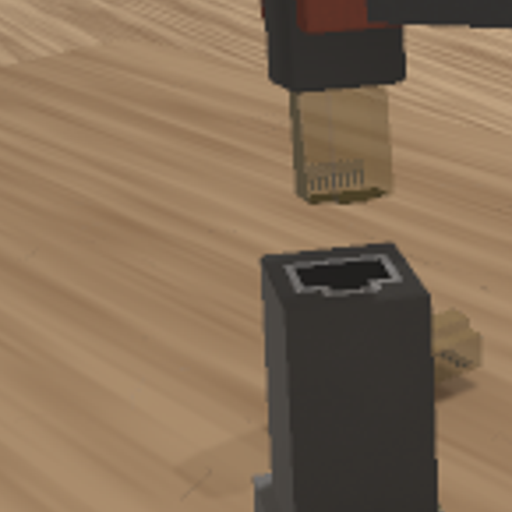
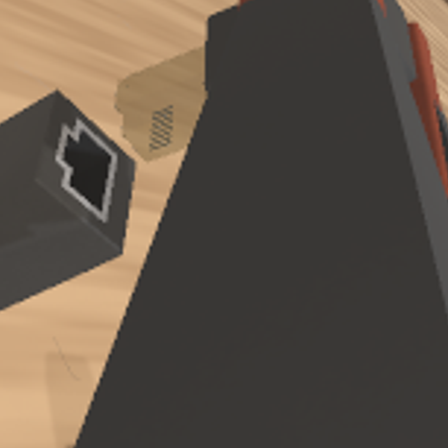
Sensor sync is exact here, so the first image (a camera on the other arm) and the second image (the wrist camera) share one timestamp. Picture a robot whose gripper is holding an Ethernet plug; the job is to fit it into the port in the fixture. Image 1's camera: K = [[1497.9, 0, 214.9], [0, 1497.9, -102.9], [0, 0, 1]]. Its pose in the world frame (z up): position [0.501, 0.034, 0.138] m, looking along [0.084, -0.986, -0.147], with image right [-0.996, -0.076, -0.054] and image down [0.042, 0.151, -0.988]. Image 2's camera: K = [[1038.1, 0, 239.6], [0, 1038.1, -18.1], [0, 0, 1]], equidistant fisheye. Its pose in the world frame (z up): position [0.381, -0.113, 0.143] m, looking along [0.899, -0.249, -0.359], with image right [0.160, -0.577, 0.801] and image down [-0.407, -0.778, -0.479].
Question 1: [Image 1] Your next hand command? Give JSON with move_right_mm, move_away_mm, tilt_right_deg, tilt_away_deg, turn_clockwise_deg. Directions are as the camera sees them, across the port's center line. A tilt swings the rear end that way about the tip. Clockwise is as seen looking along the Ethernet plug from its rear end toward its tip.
{"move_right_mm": -0.8, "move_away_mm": 3.9, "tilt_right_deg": 1, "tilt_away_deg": -8, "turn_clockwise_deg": 5}
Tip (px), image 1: (344, 196)
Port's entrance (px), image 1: (342, 273)
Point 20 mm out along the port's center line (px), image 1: (335, 131)
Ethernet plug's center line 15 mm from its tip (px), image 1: (336, 82)
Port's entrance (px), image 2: (90, 169)
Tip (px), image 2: (135, 119)
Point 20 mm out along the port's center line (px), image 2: (195, 113)
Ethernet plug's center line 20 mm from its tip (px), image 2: (261, 71)
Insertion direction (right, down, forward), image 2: [-0.80, 0.48, 0.36]
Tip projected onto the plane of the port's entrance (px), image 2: (73, 153)
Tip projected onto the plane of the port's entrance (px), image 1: (348, 284)
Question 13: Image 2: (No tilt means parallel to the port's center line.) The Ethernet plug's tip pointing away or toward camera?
toward
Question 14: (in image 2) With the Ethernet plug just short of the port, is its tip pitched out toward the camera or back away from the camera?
Out toward the camera
